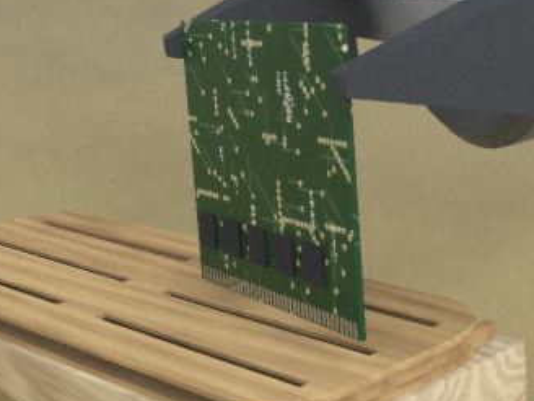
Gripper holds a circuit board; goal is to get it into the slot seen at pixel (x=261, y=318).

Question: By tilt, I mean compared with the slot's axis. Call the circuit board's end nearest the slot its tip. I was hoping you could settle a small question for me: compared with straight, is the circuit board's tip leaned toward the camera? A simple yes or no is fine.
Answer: Yes
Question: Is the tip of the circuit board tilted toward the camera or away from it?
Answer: toward
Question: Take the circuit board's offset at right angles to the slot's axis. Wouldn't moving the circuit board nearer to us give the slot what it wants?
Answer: No
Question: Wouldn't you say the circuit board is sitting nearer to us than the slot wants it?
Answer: Yes
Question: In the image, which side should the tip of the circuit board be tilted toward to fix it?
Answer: Right
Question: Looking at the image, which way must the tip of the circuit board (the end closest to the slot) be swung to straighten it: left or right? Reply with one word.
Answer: right
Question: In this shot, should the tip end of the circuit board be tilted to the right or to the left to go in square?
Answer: It should be tilted to the right.
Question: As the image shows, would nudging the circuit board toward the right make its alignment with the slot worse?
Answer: Yes
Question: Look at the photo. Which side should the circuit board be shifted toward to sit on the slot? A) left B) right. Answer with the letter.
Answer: A
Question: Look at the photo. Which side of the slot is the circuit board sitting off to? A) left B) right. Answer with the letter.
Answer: B
